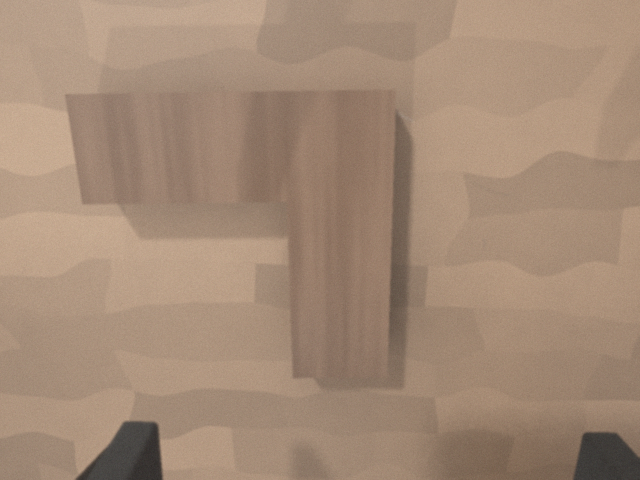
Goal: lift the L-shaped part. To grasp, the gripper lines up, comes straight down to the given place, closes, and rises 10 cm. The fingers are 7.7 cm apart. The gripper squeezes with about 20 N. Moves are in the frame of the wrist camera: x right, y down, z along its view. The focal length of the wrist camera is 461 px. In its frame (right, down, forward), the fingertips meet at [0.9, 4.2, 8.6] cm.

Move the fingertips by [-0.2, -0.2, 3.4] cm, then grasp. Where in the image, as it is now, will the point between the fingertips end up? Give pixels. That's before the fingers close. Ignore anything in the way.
[345, 394]

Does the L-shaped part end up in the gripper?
No.
